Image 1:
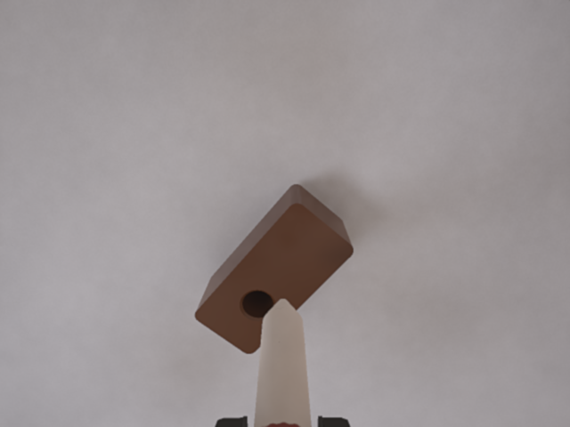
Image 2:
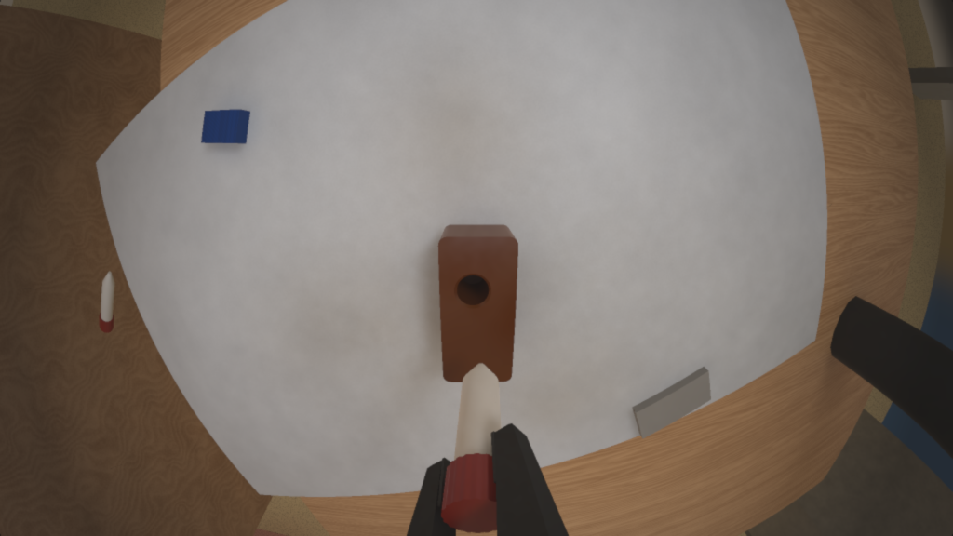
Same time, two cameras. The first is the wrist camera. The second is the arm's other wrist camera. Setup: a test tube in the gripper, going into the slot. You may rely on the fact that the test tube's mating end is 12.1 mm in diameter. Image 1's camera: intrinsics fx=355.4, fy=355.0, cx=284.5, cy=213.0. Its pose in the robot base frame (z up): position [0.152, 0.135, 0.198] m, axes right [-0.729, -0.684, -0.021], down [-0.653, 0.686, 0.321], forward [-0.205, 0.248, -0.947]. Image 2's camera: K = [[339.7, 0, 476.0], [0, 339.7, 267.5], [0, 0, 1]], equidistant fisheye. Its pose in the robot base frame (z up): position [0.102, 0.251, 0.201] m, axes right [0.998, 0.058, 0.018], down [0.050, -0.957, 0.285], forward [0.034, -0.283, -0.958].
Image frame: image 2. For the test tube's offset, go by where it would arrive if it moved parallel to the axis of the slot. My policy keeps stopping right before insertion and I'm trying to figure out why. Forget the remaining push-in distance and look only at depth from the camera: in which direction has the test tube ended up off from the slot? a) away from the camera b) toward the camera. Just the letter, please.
a
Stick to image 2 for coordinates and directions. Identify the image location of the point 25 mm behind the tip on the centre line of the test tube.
(479, 411)
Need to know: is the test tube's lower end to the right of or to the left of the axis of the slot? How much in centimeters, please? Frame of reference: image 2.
0.18 cm right
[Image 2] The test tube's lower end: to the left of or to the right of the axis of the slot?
Right
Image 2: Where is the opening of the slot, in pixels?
(472, 291)
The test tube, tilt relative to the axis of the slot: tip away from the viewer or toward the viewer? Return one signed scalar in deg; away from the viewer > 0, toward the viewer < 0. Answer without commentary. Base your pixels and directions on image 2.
1
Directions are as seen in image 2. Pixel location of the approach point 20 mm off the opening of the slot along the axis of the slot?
(473, 311)
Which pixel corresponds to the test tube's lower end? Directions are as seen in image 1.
(282, 302)
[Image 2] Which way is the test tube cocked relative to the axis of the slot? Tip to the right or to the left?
Right
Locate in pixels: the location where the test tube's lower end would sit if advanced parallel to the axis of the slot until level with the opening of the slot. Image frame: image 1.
(284, 268)
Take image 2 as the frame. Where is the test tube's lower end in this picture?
(480, 366)
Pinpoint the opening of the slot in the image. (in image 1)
(257, 305)
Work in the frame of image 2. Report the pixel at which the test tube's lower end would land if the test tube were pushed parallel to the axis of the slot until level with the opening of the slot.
(479, 335)
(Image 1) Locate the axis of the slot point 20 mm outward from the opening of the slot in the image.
(252, 338)
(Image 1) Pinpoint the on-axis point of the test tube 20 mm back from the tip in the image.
(282, 345)
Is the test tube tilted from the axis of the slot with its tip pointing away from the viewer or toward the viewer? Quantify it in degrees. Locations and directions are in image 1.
2° toward
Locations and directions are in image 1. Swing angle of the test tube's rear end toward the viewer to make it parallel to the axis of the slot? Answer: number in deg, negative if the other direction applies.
2
